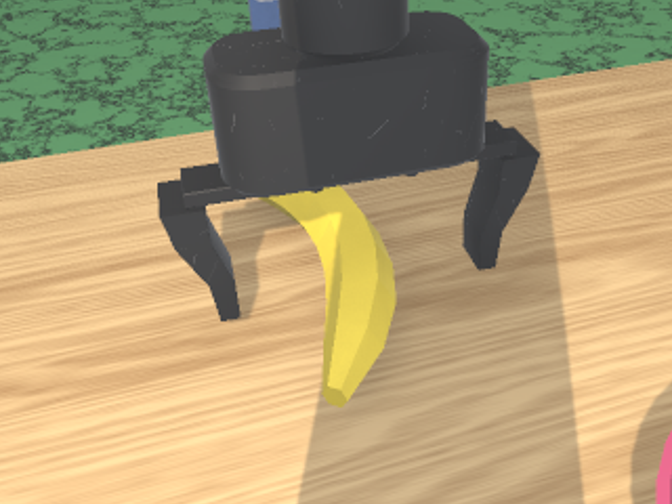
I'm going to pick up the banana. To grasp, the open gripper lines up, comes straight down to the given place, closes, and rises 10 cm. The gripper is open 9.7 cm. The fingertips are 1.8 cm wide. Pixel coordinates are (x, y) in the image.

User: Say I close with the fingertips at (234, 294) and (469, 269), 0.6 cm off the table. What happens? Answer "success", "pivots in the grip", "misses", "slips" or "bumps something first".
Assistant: success
